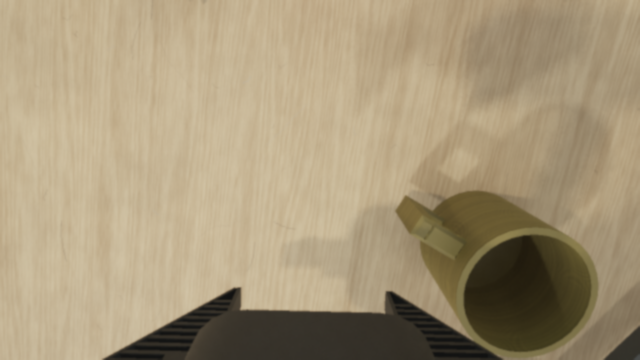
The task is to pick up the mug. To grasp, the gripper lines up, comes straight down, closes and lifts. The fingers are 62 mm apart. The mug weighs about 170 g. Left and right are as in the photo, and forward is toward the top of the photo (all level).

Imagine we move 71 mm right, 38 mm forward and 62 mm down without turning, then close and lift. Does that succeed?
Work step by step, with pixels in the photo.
Open fingertips: [385, 181] and [495, 184]
Their height above the table: 41 mm
Way in: clear.
Between the pads: nothing. They close 8 mm to the side of it.
Answer: No.

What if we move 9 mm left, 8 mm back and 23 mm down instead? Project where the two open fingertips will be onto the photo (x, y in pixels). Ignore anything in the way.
[232, 289] and [359, 292]

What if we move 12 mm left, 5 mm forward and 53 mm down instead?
[237, 242] and [349, 244]

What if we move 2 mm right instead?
[246, 296] and [390, 300]

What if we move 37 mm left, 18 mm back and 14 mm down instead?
[169, 317] and [300, 320]

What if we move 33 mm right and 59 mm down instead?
[317, 246] and [426, 249]

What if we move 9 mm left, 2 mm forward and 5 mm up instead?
[218, 298] and [366, 302]

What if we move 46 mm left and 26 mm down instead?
[156, 271] and [282, 274]

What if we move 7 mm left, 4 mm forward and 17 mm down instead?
[233, 272] and [365, 276]
